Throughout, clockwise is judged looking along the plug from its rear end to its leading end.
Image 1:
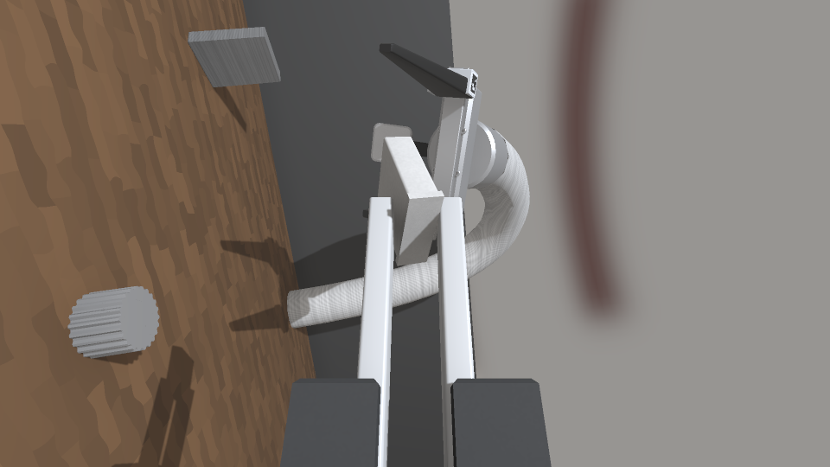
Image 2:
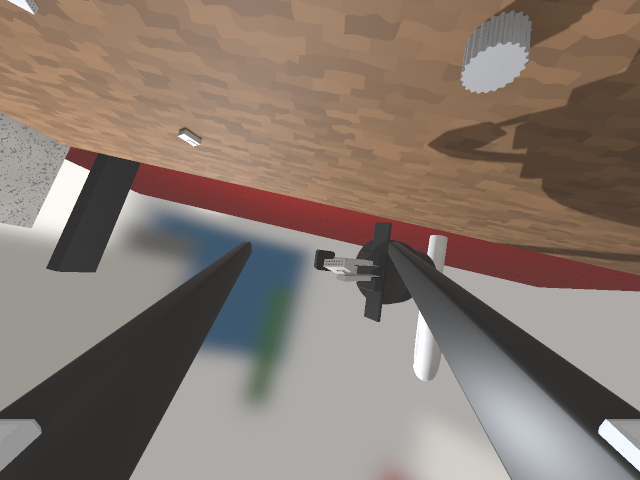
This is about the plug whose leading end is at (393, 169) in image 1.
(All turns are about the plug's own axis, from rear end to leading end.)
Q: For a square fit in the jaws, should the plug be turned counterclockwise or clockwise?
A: counterclockwise
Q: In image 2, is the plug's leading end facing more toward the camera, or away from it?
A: toward
